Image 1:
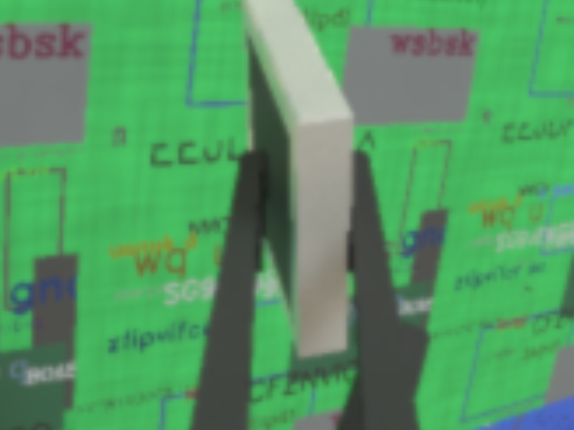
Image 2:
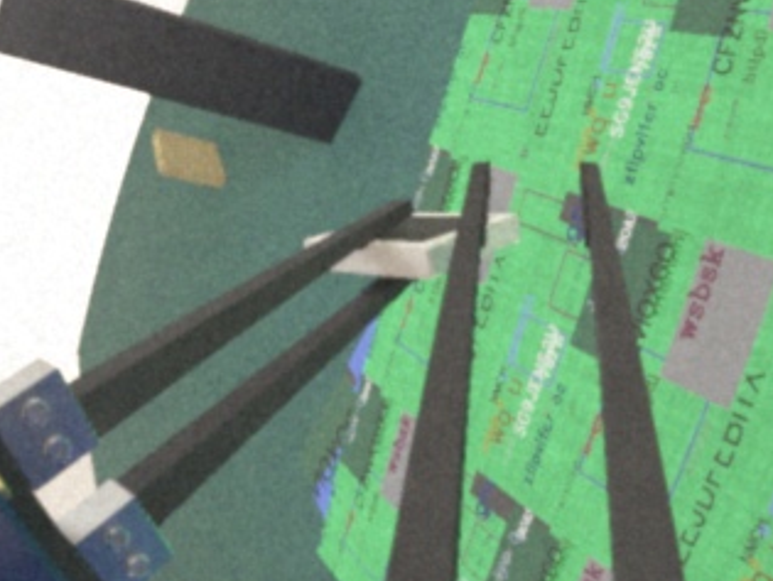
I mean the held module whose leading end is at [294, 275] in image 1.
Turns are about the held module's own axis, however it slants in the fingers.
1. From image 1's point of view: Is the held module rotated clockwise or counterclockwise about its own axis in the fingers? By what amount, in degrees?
Counterclockwise, 13°
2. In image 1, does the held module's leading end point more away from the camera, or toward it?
Away
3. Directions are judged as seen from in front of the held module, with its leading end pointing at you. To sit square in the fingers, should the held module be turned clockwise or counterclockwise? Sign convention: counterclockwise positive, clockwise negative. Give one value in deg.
13
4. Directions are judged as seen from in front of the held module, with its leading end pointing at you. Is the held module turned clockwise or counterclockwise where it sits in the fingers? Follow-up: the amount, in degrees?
Clockwise, 13°
